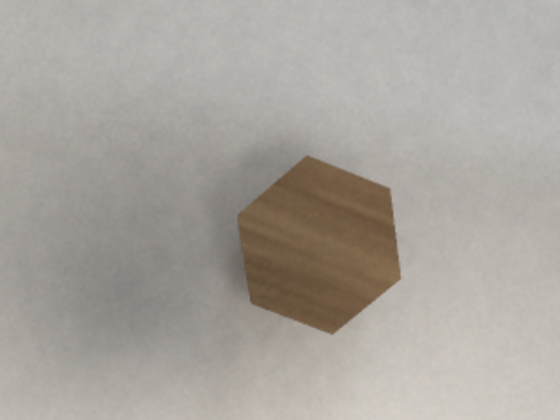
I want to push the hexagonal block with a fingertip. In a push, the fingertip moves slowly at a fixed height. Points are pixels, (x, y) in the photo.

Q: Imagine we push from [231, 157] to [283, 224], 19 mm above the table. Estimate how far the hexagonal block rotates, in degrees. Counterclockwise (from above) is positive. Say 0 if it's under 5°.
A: 0
